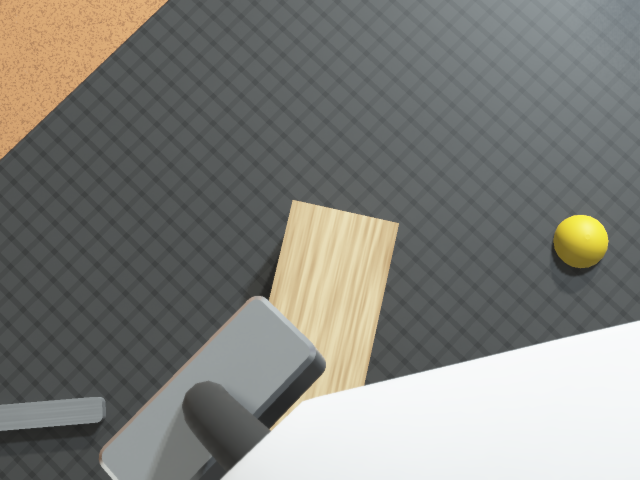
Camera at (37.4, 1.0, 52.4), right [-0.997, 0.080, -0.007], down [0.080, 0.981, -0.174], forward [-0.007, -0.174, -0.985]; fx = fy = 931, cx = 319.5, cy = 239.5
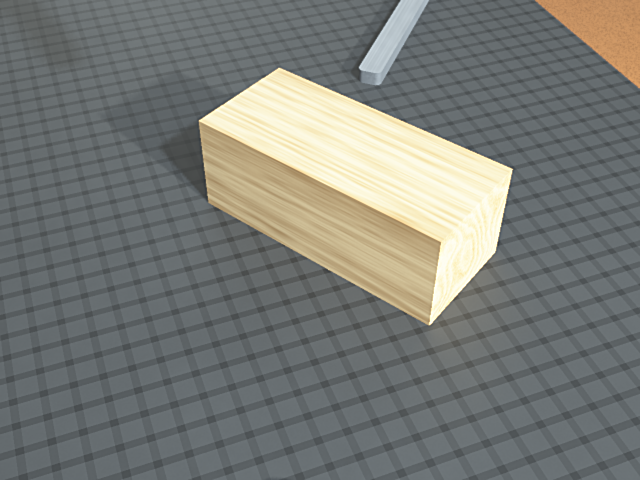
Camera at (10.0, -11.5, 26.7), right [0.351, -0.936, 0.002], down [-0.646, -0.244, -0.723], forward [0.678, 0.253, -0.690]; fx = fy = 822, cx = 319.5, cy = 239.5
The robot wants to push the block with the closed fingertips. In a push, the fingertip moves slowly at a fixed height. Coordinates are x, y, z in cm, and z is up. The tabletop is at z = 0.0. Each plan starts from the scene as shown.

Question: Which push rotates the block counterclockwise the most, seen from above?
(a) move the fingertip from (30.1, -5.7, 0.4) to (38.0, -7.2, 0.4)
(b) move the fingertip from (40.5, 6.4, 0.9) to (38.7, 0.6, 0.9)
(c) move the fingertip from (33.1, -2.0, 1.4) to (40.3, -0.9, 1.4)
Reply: (a)

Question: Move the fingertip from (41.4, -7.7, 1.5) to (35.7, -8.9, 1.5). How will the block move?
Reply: It slides, and turns clockwise by about 25° (seen from above).

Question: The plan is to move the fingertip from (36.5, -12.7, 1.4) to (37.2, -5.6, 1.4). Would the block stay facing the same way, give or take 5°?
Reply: Yes.

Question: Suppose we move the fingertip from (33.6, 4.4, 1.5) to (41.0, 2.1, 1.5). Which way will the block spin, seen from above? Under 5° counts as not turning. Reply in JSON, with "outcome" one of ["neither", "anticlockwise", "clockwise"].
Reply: {"outcome": "clockwise"}

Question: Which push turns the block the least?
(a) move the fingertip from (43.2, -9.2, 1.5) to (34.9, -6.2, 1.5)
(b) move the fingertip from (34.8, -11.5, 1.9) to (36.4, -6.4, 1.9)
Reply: (b)

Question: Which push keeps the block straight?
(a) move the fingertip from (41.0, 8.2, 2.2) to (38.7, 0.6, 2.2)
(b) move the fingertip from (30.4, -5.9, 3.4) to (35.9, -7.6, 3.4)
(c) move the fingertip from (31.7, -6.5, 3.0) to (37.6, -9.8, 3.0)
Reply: (a)

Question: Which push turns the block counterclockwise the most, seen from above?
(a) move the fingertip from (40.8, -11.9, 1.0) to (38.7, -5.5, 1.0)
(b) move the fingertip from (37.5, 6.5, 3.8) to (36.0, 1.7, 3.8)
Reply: (b)
